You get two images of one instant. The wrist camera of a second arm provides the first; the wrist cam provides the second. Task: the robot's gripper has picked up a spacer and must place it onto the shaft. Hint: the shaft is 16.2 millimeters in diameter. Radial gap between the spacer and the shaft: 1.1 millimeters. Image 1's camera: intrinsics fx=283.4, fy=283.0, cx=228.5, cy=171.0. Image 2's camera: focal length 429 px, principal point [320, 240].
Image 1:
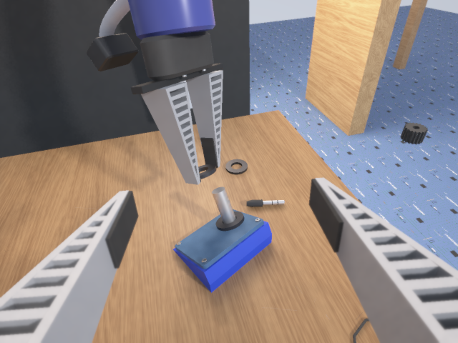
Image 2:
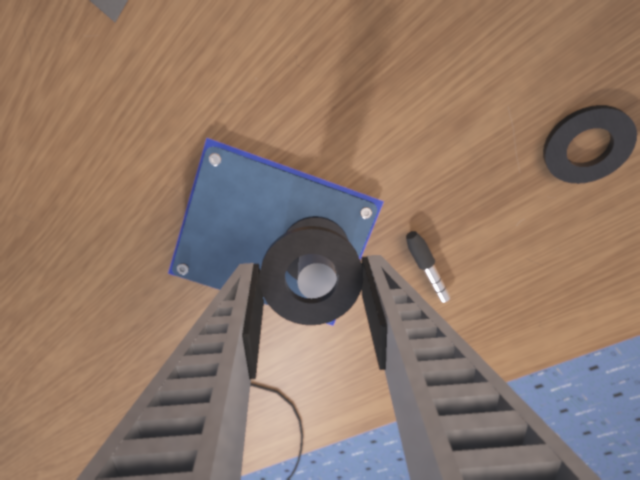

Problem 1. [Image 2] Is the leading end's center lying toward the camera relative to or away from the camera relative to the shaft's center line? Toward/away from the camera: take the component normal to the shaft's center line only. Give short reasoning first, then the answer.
Image 2: leading end at [311, 274], shaft at [317, 281]
Image 1: leading end at [202, 173], shaft at [218, 190]
Let g be the gap along the axis, d the offset away from image 2's camera, and s the offset to the right in image 2
s ≈ -2.1 mm
In image 2 it looks -2.7 mm out along the axis: 0.36 g + 0.93 d + 0.02 s = -2.7
In image 1 it looks 24.5 mm out along the axis: 0.93 g - 0.24 d + 0.28 s = 24.5
Solving: g = 23.9 mm, d = -12.1 mm
=> toward
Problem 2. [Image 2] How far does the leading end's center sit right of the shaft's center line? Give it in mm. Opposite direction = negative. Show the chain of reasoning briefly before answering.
Leading end at [311, 274], shaft at [317, 281]
Gap along the axis ≈ 23.8 mm
Pushed straight on, it lands at [310, 253]
Its miss has a component of 5.1 px left
Scale that way ≈ 2.46 px/mm
Offset = 5.1 / 2.46 = 2.1 mm
=> -2.1
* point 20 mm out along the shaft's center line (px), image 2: [318, 301]
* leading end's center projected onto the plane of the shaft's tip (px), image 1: [209, 191]
